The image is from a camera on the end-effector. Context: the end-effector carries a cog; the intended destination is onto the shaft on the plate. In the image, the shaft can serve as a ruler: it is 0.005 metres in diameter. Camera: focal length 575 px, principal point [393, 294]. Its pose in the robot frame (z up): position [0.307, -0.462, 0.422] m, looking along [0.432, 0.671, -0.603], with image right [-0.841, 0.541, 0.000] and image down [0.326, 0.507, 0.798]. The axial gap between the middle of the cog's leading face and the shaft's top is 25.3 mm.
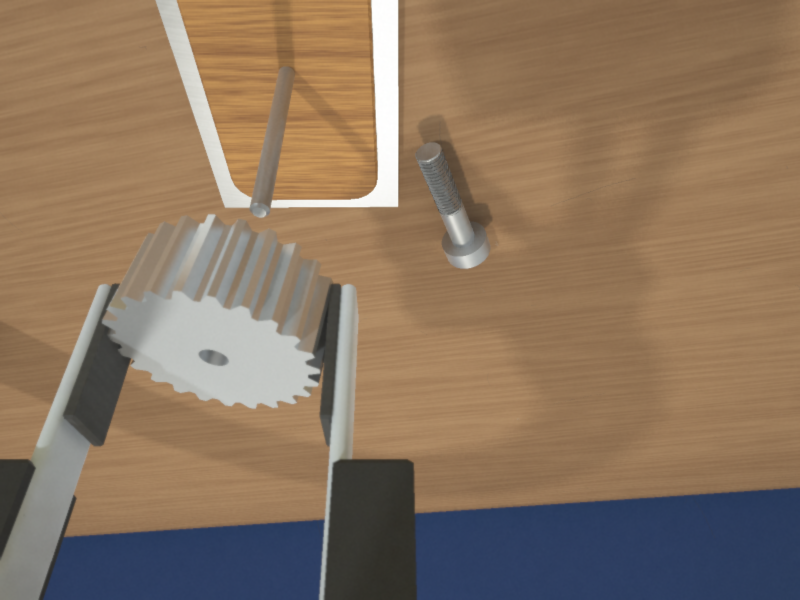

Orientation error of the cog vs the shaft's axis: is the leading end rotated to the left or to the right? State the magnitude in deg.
7° right

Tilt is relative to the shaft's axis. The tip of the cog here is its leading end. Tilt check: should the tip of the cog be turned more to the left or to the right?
left

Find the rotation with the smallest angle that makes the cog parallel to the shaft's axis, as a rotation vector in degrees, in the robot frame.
[-4, -6, 0]

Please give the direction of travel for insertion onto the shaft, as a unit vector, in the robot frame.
[0.00, 0.00, -1.00]

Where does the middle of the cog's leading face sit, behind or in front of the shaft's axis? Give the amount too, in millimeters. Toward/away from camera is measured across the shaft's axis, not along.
3 mm in front

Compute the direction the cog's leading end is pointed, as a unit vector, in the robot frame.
[-0.10, 0.08, -0.99]

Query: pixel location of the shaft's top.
[259, 212]

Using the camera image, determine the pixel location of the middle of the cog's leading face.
[240, 285]

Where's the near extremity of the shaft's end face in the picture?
[260, 207]

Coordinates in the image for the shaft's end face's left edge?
[252, 211]

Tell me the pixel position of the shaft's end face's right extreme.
[266, 214]

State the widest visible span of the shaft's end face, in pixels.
14

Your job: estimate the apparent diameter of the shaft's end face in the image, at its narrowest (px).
9

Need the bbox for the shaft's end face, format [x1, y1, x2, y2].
[252, 207, 266, 217]

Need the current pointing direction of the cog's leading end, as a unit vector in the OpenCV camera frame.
[0.13, -0.79, 0.60]

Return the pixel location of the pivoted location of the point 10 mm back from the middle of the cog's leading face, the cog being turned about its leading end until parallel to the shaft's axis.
[232, 324]

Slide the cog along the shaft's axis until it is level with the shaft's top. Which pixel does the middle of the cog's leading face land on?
[257, 203]
